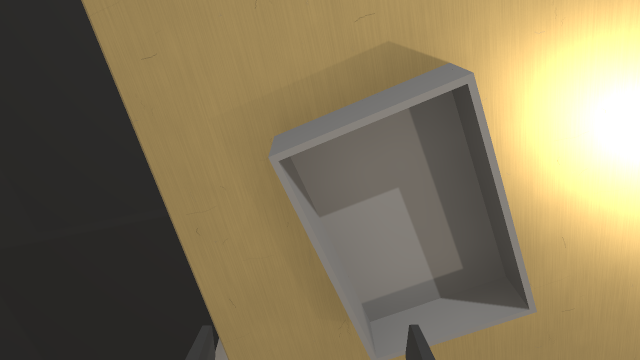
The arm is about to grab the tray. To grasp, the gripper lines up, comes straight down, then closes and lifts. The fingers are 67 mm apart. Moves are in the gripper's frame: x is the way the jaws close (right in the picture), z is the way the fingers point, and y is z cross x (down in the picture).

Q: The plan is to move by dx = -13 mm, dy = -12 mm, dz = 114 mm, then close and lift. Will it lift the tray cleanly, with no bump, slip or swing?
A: Yes

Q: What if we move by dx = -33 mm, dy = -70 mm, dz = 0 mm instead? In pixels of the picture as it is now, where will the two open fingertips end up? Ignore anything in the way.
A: (70, 146) and (313, 147)
